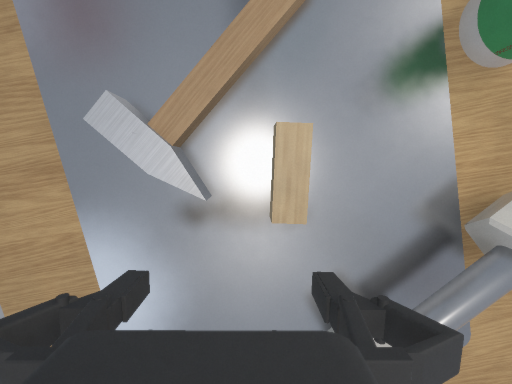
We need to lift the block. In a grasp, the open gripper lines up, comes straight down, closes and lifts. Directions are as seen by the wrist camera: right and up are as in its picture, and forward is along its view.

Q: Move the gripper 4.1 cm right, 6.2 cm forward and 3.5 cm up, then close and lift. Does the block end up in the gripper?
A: Yes

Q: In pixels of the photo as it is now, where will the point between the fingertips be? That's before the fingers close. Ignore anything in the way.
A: [290, 209]

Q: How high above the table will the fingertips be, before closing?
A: 0.2 cm

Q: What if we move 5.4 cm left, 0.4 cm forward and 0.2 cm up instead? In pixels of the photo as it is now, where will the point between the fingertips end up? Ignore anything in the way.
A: [134, 276]

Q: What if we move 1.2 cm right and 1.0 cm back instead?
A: [253, 289]
